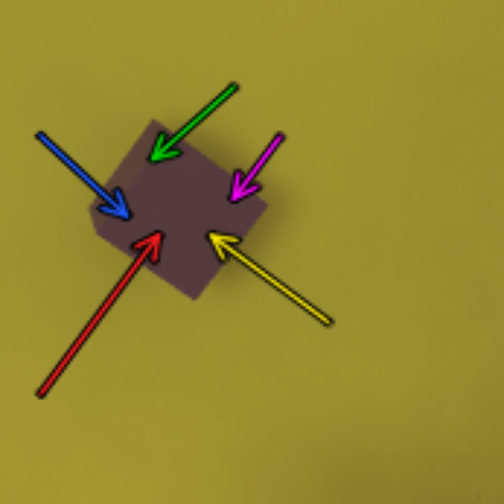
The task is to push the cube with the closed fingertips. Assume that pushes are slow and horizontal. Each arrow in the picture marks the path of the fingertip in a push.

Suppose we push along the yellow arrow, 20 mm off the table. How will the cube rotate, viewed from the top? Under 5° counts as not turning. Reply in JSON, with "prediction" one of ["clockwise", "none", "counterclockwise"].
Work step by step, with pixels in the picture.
The push goes from [328, 322] to [211, 235].
In the picture, it goes mostly left.
The center of mass is at [173, 205]. Projected to the push's height, it's at [176, 208].
The push's line passes through the center of mass.
Pushing left, through the center of mass, slides it with almost no turn.
Answer: {"prediction": "none"}
